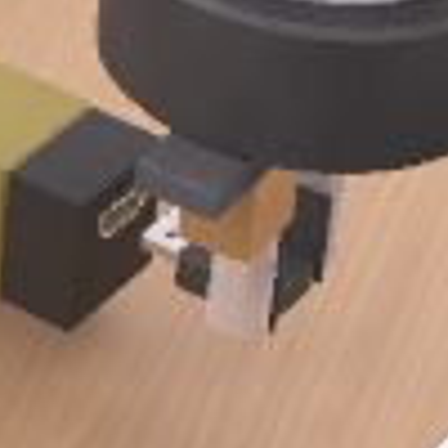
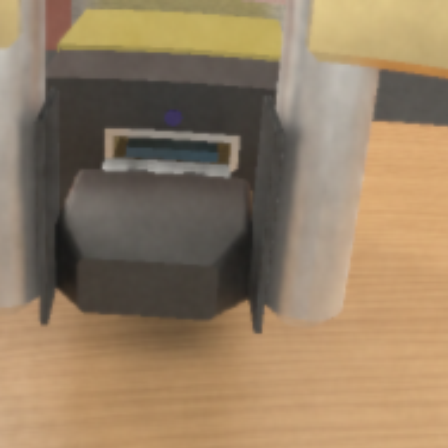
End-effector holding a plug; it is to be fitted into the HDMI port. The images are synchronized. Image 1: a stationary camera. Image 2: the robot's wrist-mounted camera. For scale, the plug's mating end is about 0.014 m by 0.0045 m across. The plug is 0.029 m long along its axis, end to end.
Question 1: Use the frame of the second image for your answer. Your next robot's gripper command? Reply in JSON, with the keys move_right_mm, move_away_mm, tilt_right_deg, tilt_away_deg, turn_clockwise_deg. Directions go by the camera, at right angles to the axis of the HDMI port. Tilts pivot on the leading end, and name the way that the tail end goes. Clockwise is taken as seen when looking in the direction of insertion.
{"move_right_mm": 0.0, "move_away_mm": 0.0, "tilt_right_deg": 0, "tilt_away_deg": 0, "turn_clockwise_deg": 0}
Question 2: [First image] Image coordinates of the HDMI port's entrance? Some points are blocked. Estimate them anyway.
(123, 211)
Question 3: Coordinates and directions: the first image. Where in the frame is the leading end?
(158, 228)
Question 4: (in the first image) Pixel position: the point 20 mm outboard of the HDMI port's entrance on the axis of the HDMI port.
(214, 253)
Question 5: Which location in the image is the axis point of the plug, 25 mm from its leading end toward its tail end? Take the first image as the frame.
(275, 282)
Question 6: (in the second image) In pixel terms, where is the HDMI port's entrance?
(171, 156)
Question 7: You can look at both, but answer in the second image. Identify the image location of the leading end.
(167, 178)
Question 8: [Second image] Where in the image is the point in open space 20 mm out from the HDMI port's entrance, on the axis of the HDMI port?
(160, 216)
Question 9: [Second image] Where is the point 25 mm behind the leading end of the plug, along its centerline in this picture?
(150, 268)
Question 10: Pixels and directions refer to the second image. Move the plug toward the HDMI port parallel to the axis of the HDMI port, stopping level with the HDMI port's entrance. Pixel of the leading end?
(171, 156)
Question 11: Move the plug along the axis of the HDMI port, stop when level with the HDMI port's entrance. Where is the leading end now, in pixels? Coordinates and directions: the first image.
(122, 211)
